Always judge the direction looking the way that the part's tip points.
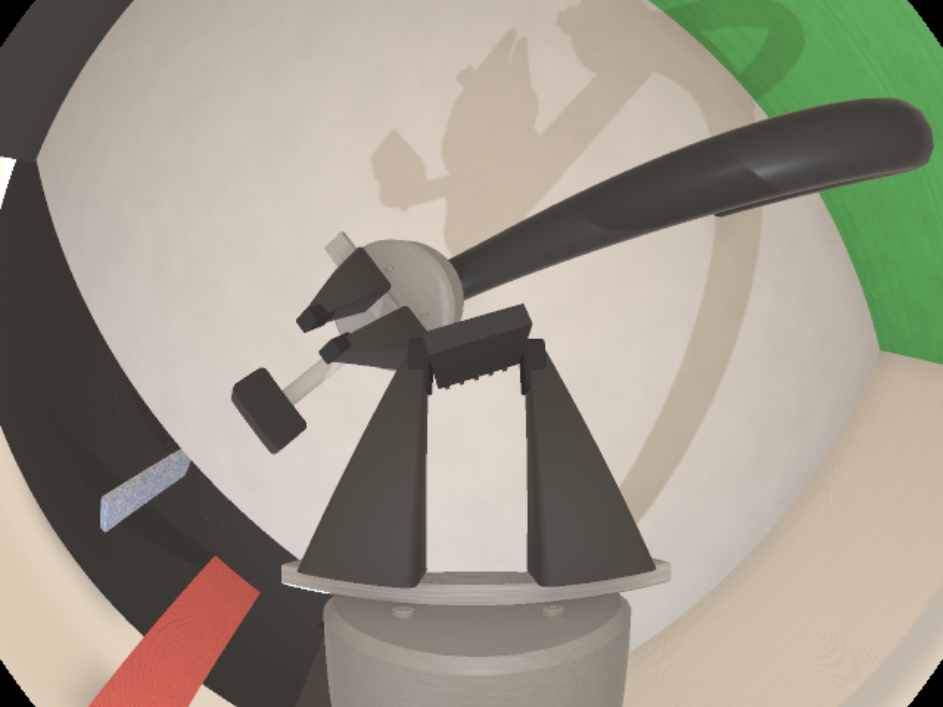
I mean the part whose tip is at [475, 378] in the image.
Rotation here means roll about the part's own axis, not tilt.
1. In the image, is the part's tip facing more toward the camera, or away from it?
away
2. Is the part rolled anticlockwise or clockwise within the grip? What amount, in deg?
anticlockwise, 18°
